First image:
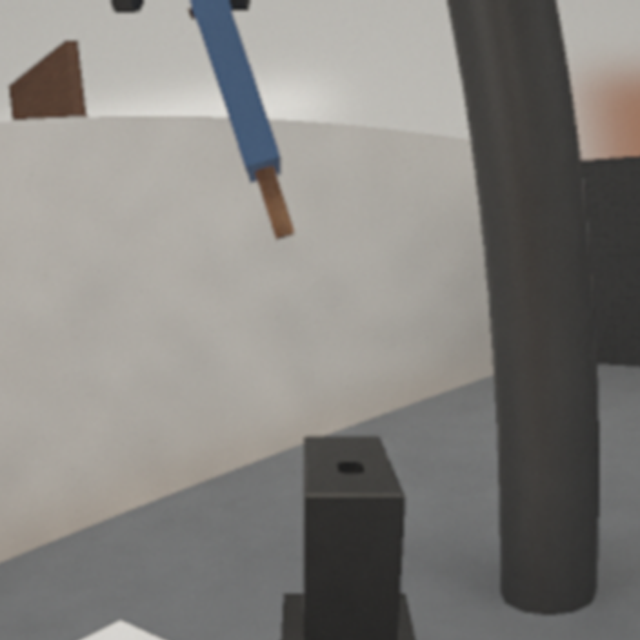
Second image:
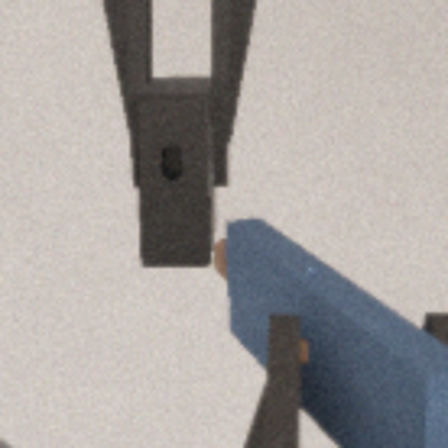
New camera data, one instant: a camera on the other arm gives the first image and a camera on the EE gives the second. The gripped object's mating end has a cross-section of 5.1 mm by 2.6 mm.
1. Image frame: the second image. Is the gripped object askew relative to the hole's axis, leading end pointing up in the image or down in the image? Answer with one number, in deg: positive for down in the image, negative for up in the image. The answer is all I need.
-2

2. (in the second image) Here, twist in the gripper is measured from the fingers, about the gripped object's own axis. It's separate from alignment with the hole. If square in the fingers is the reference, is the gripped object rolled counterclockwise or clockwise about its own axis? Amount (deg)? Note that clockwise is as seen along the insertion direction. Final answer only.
counterclockwise, 1°

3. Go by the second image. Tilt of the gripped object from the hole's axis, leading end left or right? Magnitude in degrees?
left, 17°

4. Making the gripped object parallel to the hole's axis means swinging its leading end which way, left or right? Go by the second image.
right

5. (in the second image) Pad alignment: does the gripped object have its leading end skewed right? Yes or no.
no

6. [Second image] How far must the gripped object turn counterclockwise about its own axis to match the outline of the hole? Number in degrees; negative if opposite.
-1

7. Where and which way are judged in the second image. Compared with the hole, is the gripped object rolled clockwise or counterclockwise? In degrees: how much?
counterclockwise, 1°

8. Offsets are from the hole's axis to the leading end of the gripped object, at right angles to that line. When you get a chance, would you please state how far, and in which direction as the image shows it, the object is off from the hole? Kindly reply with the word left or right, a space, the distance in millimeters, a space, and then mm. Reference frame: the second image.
right 8.2 mm

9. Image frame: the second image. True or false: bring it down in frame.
False

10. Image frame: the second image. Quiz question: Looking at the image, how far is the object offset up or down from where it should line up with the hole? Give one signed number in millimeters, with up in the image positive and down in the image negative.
-8.3 mm
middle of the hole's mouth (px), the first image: x=350, y=467
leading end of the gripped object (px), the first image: x=285, y=236
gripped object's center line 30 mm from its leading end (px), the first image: x=217, y=29
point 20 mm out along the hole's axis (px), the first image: x=353, y=305
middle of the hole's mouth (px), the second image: x=171, y=161
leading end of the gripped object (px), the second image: x=223, y=256
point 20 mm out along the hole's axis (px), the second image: x=163, y=184
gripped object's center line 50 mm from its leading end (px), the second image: x=384, y=397
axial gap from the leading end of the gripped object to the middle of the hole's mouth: 28.5 mm
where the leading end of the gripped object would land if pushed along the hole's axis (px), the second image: x=225, y=213
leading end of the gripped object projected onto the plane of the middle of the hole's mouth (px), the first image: x=286, y=450
